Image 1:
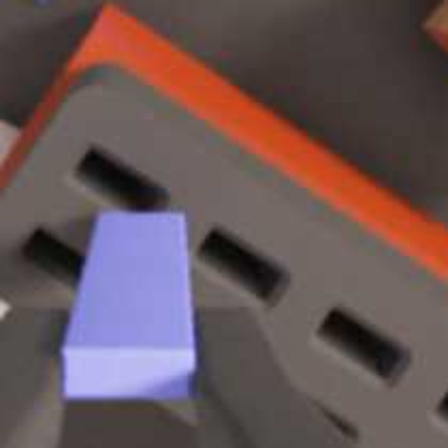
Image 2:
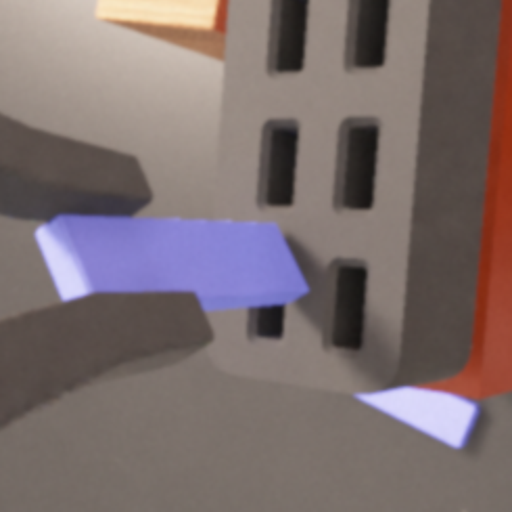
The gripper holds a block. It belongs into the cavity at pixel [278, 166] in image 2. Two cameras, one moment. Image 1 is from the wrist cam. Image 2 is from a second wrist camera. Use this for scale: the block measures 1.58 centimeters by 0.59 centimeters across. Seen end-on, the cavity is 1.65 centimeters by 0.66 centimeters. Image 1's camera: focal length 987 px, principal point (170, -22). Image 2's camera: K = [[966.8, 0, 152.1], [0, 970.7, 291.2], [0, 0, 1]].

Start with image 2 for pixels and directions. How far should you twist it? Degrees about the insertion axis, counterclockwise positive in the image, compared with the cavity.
-33
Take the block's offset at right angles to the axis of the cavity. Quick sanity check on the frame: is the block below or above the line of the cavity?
Below
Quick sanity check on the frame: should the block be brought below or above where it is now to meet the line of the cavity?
Above
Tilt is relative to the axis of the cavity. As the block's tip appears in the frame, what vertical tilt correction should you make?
Tip tilted down
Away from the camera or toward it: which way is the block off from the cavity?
toward
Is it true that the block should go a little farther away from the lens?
Yes
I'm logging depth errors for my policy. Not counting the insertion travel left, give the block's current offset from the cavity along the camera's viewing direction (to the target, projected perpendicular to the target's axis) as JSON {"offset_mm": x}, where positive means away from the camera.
{"offset_mm": -4.9}
